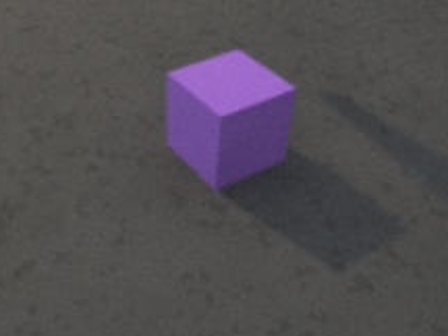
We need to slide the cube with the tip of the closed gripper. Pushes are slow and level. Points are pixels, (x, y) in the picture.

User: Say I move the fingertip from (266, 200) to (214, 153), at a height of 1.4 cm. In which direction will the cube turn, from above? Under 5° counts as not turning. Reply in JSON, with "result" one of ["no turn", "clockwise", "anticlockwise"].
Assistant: {"result": "clockwise"}
